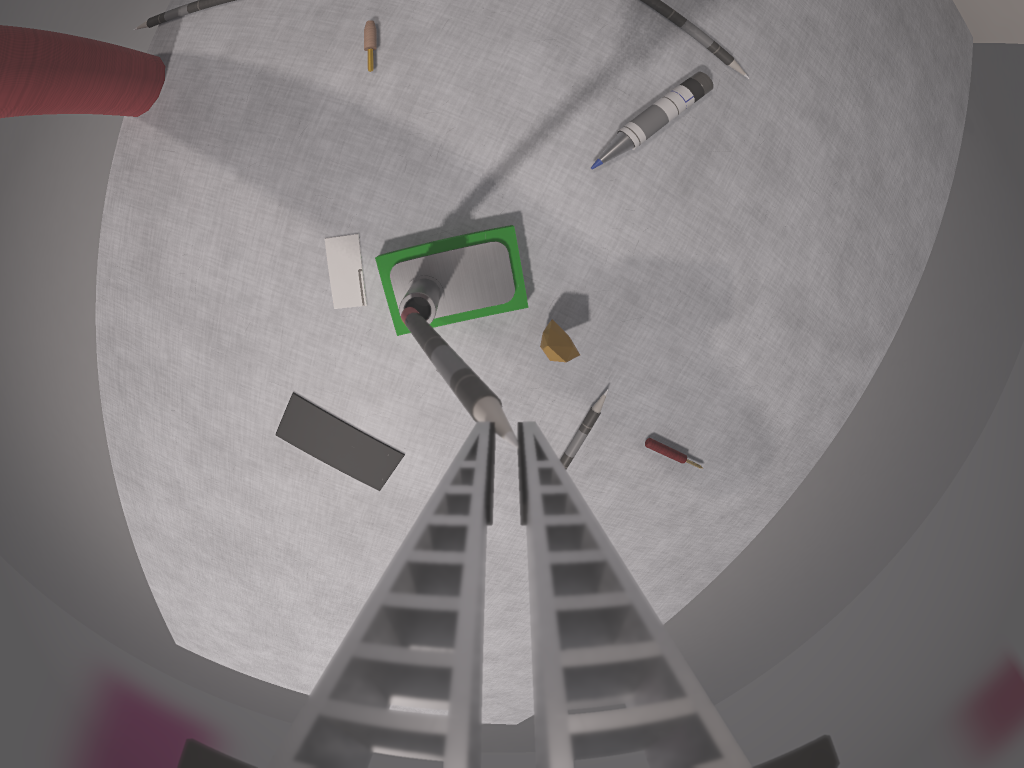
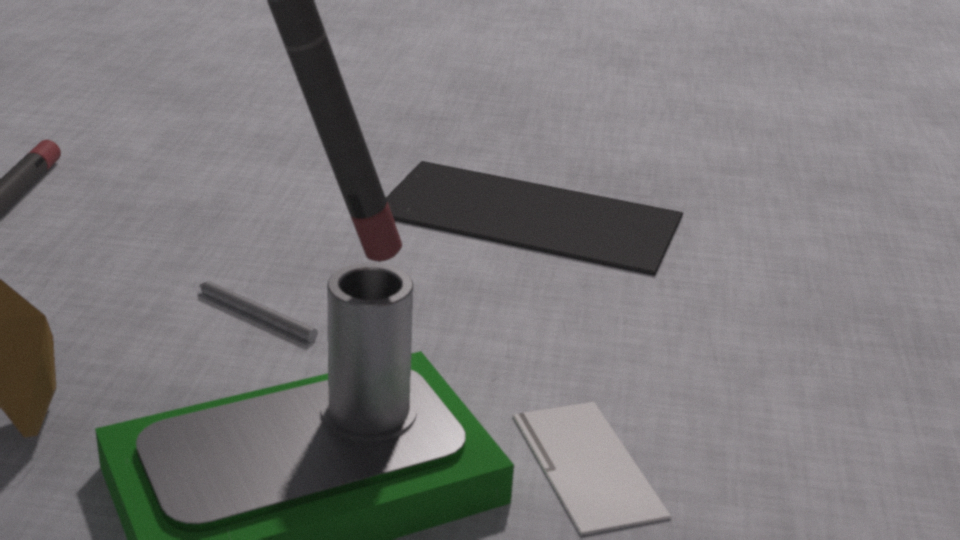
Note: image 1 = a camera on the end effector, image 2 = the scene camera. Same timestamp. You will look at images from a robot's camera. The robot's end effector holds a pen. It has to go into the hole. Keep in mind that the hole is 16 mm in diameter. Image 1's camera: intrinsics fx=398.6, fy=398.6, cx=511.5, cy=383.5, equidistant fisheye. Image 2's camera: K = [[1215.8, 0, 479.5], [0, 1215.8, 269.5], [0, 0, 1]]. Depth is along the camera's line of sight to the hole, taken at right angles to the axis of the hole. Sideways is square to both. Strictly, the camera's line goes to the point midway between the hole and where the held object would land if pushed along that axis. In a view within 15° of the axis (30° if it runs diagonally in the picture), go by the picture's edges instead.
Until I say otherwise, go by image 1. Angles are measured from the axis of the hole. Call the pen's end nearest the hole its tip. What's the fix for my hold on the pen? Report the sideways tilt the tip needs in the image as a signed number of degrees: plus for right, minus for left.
16°

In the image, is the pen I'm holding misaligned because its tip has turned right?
No

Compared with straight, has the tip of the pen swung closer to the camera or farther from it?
farther

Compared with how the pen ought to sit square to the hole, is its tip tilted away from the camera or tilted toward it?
Away from the camera

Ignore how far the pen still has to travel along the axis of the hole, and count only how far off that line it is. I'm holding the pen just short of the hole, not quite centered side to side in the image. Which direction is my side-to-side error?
Leftward.

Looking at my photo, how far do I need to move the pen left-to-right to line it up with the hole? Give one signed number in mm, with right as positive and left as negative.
+3 mm
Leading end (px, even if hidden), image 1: (409, 315)
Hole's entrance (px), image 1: (417, 310)
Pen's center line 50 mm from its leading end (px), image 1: (429, 340)
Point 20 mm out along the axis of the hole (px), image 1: (413, 320)
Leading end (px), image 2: (384, 252)
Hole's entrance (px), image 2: (370, 283)
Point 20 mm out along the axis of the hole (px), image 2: (371, 214)
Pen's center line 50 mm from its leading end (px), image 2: (321, 83)
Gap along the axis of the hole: 0.9 cm
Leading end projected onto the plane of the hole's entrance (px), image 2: (384, 281)
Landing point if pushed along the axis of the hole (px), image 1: (411, 310)

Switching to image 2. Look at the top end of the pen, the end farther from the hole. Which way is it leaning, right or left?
Left

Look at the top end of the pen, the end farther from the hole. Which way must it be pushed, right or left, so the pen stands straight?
Right
